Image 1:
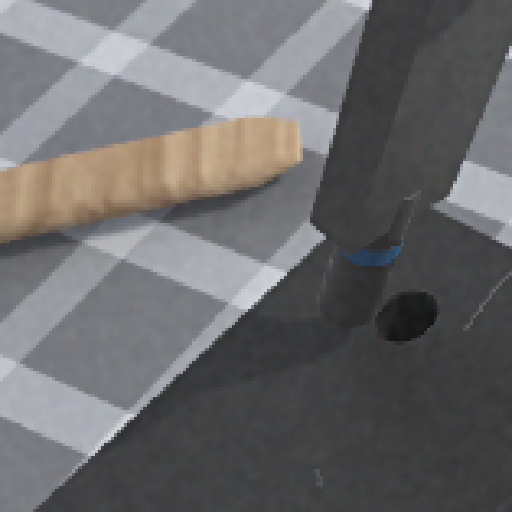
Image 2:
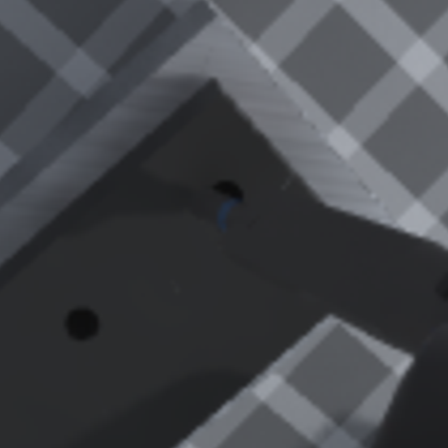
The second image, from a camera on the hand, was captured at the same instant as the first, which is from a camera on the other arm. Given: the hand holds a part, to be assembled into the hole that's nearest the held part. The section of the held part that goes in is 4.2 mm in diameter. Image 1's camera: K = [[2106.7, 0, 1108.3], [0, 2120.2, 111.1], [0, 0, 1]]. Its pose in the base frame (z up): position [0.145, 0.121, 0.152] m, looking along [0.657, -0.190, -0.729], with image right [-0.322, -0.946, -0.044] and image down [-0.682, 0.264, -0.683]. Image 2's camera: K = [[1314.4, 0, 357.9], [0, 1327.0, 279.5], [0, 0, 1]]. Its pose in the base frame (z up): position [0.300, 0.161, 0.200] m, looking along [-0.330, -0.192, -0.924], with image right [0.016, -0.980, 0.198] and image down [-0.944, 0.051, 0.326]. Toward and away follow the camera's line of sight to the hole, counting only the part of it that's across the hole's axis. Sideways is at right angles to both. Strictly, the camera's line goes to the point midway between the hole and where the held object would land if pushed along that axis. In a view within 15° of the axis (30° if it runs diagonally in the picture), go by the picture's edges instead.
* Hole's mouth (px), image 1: (405, 316)
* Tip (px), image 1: (346, 306)
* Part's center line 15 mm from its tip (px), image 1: (397, 159)
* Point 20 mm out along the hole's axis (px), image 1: (317, 129)
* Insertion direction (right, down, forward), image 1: [0.04, 0.68, 0.73]
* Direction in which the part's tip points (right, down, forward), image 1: [-0.43, 0.71, 0.56]
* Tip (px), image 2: (201, 202)
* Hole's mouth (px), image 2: (225, 198)
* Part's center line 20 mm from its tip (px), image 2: (297, 244)
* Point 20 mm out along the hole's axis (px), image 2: (243, 244)
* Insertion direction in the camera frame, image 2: [-0.20, -0.33, 0.92]
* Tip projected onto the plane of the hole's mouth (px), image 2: (199, 197)
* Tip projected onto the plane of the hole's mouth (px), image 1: (357, 327)
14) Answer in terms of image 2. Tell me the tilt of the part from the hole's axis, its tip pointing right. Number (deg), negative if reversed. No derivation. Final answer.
-27
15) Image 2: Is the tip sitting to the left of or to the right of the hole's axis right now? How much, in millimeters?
Left, 3.2 mm
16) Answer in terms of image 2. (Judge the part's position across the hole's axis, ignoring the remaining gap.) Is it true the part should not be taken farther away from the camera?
No
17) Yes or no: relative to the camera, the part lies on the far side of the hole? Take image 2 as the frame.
No
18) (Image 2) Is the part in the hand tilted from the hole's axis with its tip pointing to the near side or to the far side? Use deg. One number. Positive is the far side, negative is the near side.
-11
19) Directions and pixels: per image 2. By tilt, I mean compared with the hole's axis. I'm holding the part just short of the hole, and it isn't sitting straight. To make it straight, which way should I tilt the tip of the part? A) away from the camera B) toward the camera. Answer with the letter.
A
